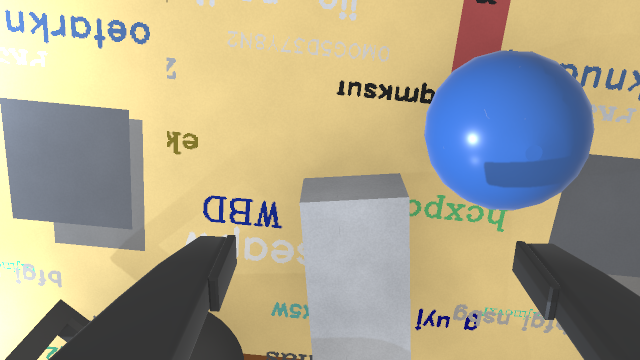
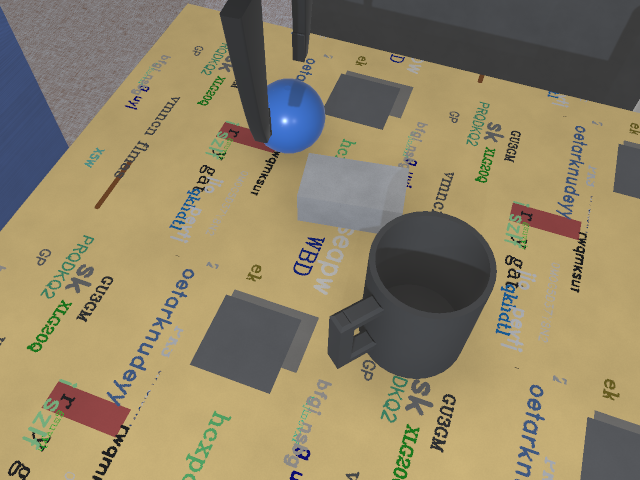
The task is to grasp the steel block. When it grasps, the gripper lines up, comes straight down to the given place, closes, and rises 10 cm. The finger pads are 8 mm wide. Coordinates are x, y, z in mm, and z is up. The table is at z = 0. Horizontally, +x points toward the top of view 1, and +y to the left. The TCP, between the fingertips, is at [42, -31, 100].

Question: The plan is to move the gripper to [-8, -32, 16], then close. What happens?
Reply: It's held firmly, and lifts cleanly.

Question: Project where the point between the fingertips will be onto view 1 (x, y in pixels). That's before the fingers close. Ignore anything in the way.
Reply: [357, 269]
